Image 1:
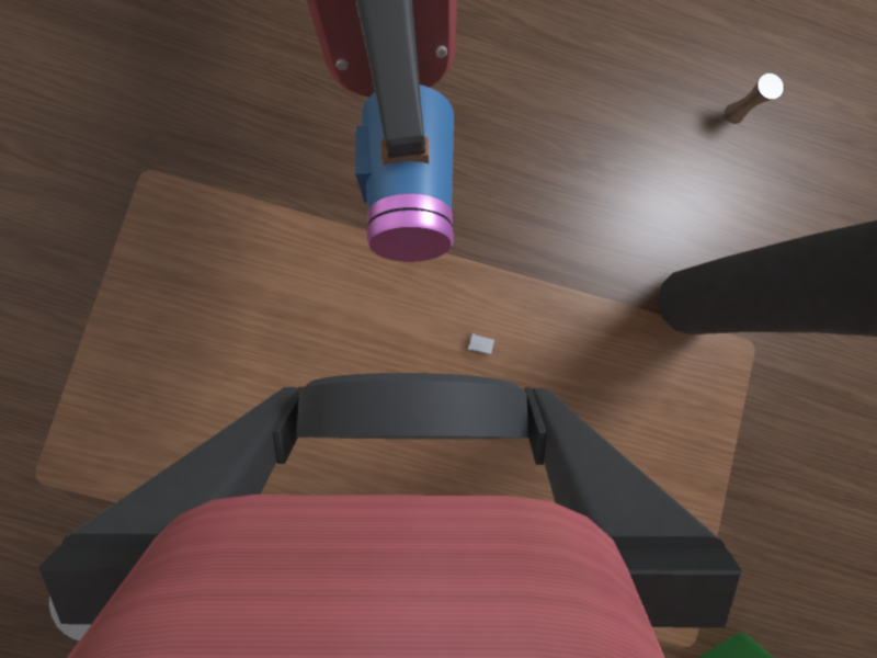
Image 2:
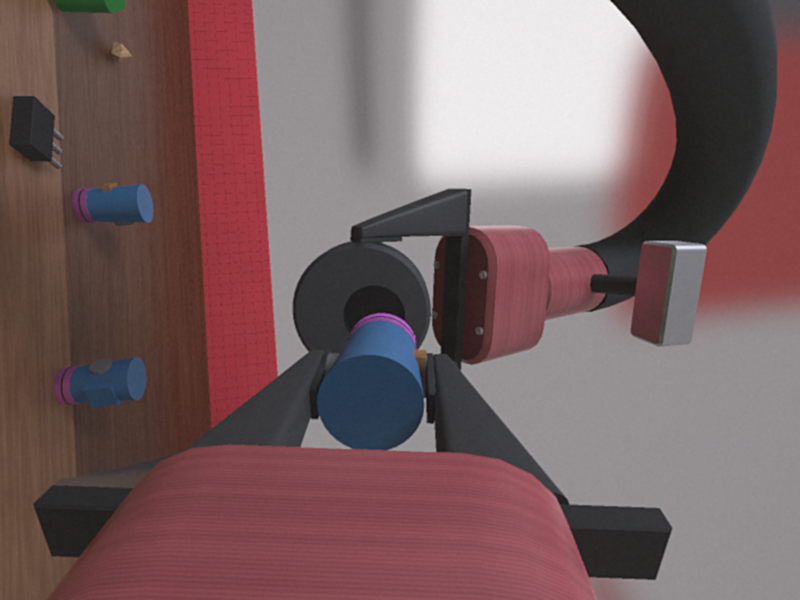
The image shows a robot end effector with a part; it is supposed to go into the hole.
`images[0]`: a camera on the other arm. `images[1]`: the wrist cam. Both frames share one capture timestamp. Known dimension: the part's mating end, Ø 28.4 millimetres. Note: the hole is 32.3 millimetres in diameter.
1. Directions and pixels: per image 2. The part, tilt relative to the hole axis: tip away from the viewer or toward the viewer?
Toward
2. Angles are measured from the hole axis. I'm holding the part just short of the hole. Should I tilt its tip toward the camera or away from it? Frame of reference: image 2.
Away from the camera.
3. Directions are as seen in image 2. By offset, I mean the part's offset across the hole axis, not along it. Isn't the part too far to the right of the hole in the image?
Yes
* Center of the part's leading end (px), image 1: (410, 245)
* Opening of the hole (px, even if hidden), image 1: (409, 385)
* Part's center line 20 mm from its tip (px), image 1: (409, 192)
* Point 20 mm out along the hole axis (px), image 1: (410, 324)
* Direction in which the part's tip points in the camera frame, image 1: [0.04, 0.96, -0.29]
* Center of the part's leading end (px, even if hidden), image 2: (382, 344)
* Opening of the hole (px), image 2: (374, 315)
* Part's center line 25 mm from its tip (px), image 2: (377, 370)
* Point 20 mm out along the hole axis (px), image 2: (371, 326)
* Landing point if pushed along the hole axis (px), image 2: (386, 316)
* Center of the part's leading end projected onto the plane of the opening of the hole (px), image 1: (407, 382)
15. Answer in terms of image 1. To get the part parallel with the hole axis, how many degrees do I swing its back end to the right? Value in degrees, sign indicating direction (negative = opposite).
2
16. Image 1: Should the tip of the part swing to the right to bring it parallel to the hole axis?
No
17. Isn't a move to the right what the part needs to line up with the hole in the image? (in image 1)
Yes
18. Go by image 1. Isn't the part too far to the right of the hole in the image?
No
